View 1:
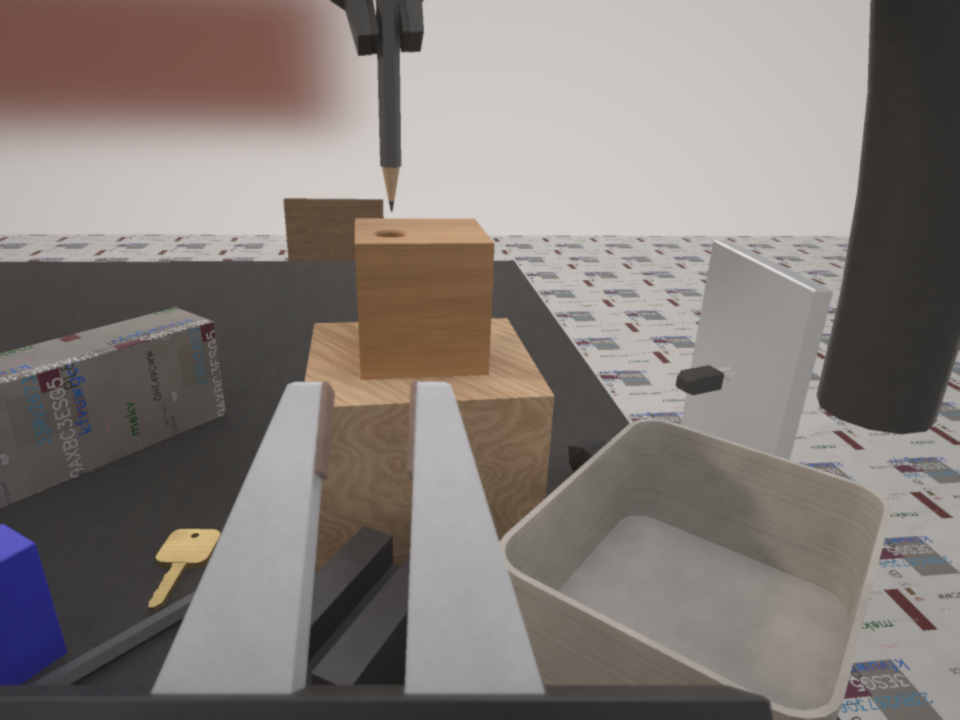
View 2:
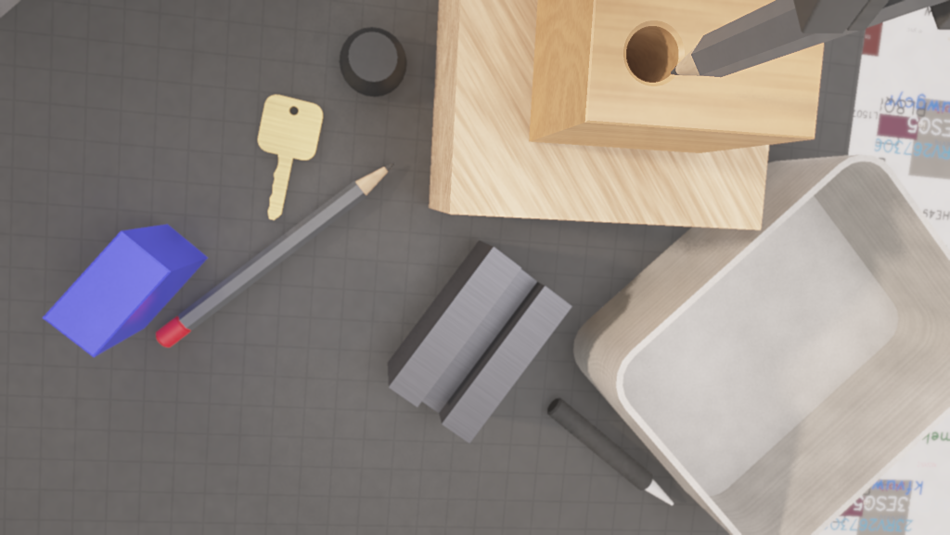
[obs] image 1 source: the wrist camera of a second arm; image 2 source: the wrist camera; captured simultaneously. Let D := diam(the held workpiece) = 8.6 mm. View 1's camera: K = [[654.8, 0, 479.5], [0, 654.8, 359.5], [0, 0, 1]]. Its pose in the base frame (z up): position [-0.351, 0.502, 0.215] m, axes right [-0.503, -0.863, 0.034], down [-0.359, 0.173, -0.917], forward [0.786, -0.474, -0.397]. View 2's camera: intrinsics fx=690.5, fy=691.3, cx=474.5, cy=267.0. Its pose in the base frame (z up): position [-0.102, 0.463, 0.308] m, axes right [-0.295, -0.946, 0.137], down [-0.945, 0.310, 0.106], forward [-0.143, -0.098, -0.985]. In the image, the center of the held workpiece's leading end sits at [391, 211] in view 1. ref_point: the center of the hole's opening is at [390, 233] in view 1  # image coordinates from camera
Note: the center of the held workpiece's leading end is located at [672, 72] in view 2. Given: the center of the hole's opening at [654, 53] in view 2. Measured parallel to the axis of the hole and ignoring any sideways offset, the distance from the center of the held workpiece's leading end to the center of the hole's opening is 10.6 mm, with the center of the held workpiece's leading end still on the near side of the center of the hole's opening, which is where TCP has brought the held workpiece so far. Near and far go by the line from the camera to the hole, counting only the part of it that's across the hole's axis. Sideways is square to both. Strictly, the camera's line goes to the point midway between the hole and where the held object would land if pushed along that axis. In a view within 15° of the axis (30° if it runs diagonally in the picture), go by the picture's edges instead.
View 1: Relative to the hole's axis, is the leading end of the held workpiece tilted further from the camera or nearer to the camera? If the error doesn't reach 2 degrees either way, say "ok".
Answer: ok
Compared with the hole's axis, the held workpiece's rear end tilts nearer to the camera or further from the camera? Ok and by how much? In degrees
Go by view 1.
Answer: 0 degrees
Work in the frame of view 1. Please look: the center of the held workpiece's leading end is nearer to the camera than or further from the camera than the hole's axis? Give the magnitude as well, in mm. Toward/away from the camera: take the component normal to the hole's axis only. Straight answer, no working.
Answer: 6.1 mm nearer
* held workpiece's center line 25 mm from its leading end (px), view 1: [390, 148]
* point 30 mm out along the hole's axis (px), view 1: [389, 161]
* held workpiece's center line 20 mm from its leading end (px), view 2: [717, 54]
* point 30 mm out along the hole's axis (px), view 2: [716, 21]
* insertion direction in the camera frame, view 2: [-0.14, -0.11, 0.98]
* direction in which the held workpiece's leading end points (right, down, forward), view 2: [-0.14, -0.11, 0.98]
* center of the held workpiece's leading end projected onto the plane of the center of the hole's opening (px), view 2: [653, 80]
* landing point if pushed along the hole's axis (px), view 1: [392, 236]
